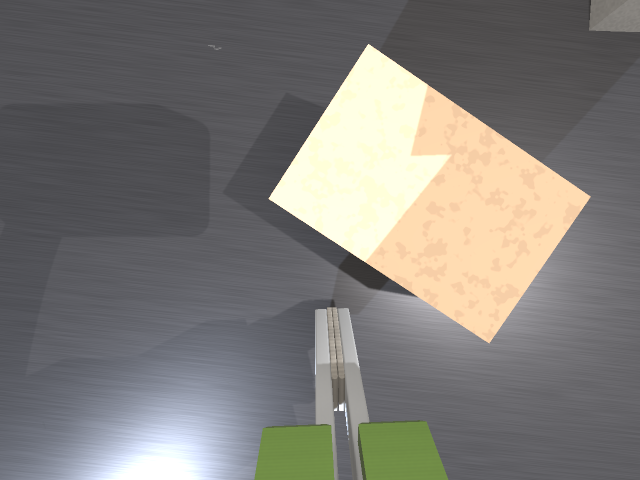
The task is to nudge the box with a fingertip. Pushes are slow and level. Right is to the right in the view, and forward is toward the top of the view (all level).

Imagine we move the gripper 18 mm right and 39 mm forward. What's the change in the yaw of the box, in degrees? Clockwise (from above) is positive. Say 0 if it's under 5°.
0
